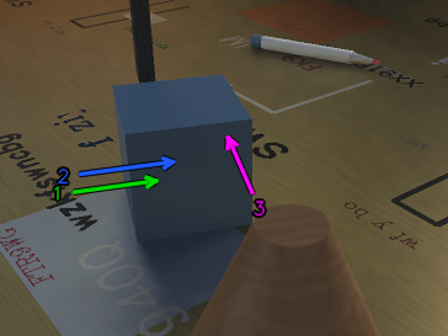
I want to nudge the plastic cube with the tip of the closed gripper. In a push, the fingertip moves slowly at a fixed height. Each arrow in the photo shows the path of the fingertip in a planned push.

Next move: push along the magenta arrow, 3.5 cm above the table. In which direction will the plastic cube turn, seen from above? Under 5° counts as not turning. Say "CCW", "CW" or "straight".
CCW
